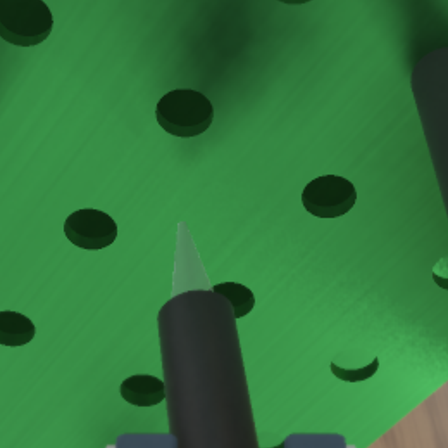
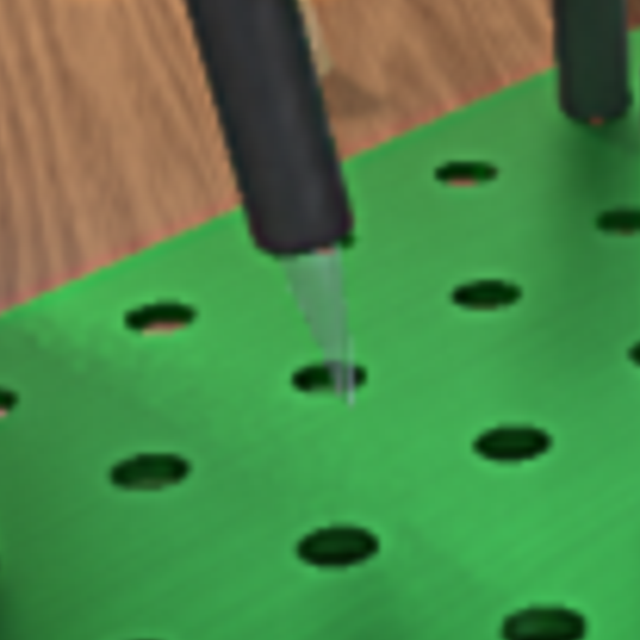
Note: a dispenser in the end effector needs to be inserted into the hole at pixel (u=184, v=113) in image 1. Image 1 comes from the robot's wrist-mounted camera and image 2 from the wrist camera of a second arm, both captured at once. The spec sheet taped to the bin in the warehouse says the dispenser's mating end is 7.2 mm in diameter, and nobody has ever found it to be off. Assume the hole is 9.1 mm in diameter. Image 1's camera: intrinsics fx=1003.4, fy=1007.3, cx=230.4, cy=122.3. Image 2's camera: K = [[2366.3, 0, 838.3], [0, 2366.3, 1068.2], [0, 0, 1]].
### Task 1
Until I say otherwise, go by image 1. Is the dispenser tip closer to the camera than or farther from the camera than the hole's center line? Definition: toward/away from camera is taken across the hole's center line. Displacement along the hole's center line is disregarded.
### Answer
Farther
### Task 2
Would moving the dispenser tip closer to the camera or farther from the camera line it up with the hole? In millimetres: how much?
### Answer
Closer, 15 mm
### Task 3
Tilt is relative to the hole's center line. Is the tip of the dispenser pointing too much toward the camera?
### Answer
Yes
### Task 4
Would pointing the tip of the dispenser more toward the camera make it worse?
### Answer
Yes
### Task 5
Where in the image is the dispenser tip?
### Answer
x=182, y=224
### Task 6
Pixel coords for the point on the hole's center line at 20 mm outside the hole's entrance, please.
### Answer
x=179, y=192
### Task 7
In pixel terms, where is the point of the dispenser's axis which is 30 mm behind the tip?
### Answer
x=205, y=381
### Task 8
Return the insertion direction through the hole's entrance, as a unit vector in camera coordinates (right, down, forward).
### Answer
[0.00, -0.56, 0.83]
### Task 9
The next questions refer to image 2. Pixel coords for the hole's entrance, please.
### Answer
x=337, y=546
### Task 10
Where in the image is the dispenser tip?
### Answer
x=349, y=403
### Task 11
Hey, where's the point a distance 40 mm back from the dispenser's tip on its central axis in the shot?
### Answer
x=246, y=18
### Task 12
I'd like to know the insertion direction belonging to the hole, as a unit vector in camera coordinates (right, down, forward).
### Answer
[-0.01, 0.74, 0.67]
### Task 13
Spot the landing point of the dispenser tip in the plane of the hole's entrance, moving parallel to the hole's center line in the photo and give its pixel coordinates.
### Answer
x=360, y=480
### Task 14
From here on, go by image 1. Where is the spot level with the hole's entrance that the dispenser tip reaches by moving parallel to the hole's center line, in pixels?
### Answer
x=184, y=188
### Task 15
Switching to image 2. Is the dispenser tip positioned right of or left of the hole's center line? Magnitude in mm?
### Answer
Right, 4 mm
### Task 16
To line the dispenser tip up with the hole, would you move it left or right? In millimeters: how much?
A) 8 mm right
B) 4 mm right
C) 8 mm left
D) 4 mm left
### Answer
D
